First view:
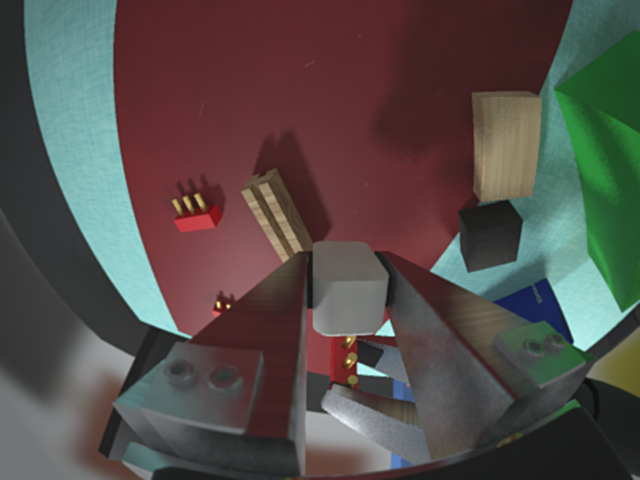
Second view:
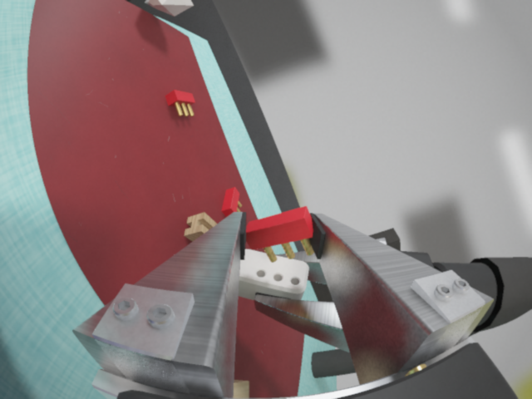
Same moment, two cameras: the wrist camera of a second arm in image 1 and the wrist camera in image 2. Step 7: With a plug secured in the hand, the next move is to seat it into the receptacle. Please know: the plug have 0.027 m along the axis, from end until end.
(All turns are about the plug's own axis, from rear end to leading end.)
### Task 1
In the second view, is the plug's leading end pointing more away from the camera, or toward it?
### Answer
Away
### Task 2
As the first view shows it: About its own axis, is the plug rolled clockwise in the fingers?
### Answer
No
